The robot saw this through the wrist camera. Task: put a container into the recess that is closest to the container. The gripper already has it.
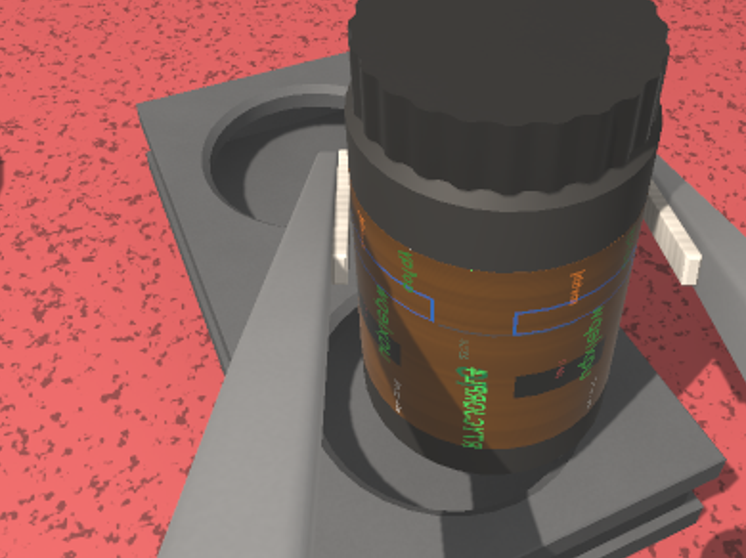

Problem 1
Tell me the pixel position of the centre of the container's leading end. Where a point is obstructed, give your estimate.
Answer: (482, 368)
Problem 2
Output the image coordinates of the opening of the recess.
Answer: (444, 378)
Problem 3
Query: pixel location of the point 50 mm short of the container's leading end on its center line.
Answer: (494, 192)
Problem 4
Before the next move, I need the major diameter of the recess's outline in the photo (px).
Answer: 265 px
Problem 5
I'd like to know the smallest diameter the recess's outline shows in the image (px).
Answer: 226 px
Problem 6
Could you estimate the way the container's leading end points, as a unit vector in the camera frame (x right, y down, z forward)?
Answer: [0.04, 0.78, 0.63]
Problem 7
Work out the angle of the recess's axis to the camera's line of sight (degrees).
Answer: 35°
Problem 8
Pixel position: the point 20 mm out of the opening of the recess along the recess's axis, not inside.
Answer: (450, 317)
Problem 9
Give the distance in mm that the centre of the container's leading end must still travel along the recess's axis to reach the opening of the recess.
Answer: 3 mm
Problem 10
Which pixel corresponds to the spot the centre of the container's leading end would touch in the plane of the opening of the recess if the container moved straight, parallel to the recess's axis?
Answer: (481, 377)
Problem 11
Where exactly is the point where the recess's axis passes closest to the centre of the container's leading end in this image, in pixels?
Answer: (445, 368)
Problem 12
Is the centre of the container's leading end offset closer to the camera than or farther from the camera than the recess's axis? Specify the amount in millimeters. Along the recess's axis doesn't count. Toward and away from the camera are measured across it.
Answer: farther, 2 mm
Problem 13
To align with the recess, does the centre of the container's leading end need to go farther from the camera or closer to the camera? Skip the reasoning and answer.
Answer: closer
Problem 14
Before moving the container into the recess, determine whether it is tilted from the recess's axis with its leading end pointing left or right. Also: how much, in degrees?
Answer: right, 2°
